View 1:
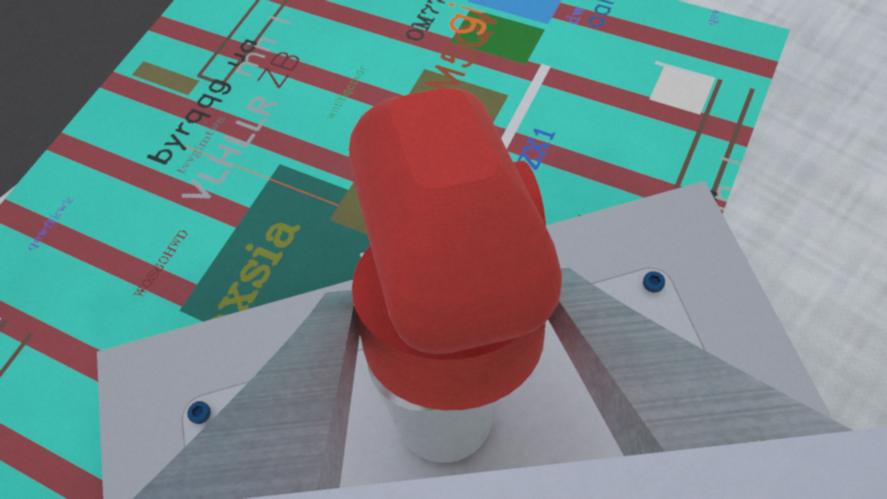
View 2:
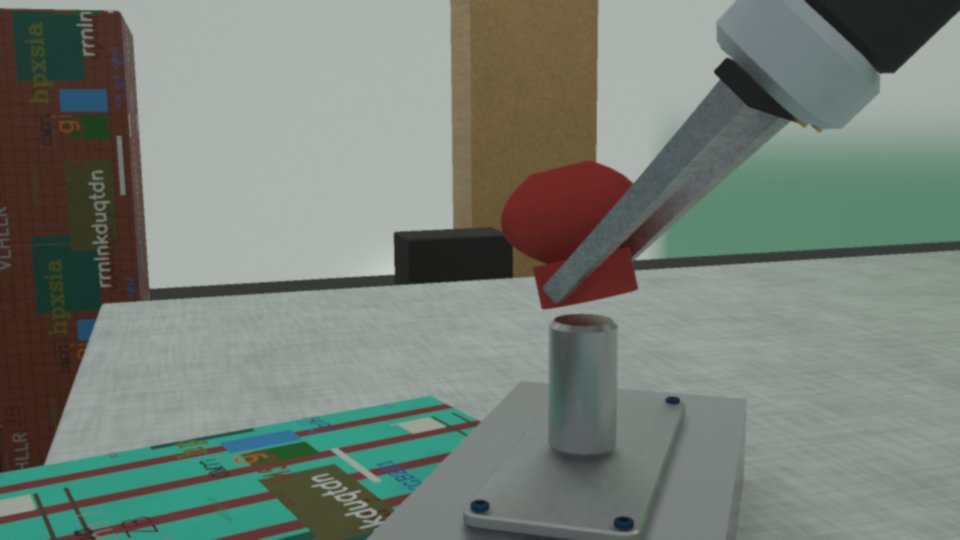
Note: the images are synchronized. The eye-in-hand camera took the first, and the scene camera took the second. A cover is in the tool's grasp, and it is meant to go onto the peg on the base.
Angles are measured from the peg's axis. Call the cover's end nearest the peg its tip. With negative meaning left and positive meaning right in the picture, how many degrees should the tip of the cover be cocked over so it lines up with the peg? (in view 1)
6°

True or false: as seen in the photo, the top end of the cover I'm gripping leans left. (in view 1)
False

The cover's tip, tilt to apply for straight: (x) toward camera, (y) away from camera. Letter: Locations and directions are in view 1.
y

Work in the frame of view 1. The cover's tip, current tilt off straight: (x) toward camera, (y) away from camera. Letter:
x
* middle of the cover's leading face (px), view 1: (453, 332)
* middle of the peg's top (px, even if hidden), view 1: (425, 348)
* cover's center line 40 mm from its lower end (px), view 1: (443, 179)
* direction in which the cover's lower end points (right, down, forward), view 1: [0.05, 0.69, 0.72]
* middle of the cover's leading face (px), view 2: (589, 299)
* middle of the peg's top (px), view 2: (583, 319)
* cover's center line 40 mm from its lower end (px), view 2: (566, 192)
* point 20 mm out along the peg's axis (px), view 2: (583, 265)
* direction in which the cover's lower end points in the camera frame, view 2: [0.21, 0.98, -0.01]
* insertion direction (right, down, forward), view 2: [0.01, 0.99, 0.16]
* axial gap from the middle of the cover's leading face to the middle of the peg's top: 6.3 mm
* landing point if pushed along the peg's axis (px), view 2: (589, 316)
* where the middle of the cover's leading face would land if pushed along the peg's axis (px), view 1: (455, 344)

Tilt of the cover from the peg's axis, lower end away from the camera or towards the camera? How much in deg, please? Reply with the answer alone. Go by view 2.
towards, 9°
